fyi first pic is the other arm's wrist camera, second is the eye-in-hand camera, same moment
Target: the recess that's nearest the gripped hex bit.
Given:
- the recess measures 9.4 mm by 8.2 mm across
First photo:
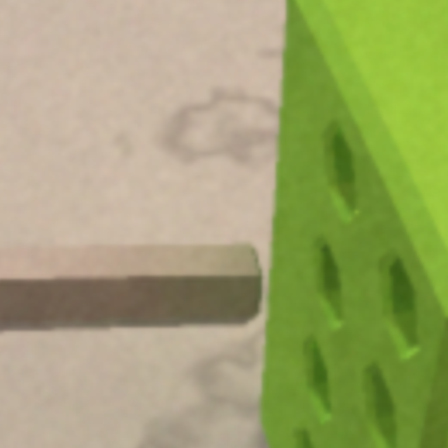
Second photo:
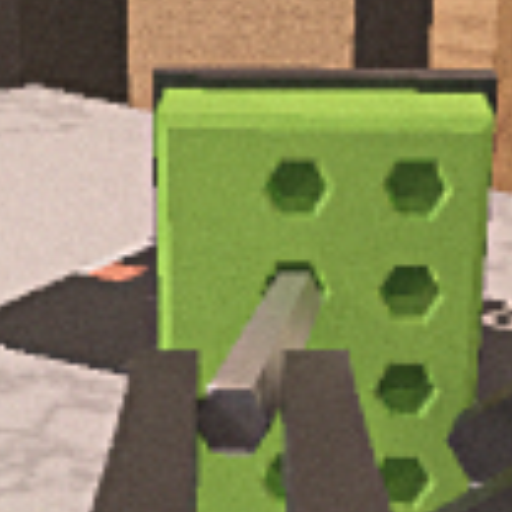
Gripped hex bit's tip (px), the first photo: (253, 284)
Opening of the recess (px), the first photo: (327, 282)
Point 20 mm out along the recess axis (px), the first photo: (139, 315)
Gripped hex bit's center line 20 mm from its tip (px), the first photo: (58, 288)
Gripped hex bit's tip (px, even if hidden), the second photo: (294, 298)
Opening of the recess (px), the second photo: (294, 290)
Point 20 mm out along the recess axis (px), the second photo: (292, 336)
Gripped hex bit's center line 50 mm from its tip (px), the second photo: (255, 374)
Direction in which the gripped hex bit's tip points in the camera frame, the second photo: [0.12, -0.25, 0.96]
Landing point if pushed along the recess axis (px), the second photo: (295, 280)
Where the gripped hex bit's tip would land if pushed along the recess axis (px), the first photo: (328, 272)
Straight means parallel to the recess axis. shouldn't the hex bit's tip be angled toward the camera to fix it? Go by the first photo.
yes
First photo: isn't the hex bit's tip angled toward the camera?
no
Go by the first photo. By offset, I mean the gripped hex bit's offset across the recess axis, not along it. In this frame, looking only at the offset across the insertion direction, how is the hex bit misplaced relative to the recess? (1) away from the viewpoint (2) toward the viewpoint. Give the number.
2
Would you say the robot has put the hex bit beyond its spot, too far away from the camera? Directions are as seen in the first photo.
No
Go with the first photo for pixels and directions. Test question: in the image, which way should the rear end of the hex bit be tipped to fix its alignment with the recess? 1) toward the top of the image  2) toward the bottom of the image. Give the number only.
2
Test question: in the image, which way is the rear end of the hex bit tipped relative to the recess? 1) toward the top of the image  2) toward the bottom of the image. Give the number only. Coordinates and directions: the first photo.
1
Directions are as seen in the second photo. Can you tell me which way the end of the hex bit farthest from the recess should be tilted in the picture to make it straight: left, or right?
Right
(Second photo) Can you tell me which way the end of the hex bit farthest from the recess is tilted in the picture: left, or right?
Left
